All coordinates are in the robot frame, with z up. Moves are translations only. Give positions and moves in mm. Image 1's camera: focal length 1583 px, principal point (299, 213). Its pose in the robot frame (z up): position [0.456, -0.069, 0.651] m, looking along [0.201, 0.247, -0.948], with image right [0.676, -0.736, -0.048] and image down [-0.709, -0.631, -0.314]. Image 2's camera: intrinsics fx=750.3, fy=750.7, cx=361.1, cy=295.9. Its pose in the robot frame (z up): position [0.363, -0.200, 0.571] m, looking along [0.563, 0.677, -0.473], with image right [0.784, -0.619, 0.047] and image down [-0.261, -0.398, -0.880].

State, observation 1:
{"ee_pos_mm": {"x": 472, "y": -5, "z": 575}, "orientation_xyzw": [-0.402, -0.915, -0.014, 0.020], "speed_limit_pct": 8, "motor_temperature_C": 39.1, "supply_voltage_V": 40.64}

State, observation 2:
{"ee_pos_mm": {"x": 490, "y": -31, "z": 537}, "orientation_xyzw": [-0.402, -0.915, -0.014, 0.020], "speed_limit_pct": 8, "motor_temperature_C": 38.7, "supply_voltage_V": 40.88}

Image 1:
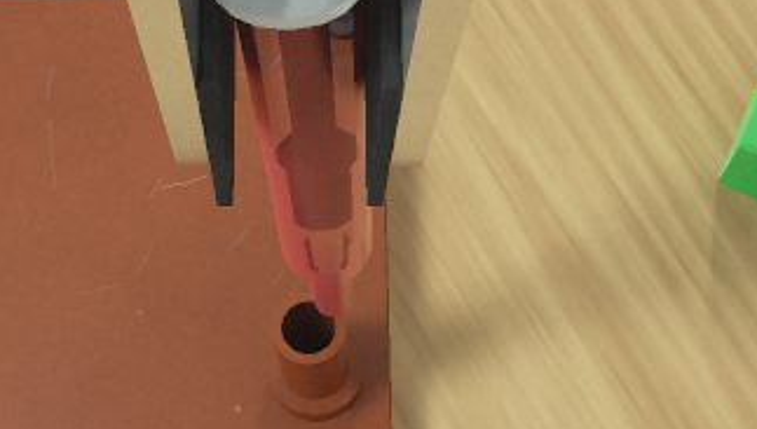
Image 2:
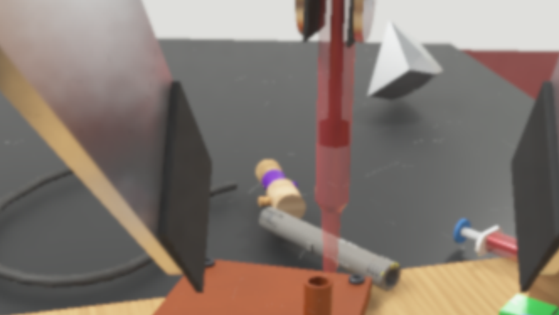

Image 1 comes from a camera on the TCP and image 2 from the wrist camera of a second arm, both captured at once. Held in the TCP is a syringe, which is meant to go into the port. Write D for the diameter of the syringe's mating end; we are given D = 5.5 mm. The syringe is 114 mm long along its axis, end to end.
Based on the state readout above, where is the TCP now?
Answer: {"x": 490, "y": -31, "z": 537}
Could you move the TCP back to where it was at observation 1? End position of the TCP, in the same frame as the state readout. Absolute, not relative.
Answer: {"x": 472, "y": -5, "z": 575}
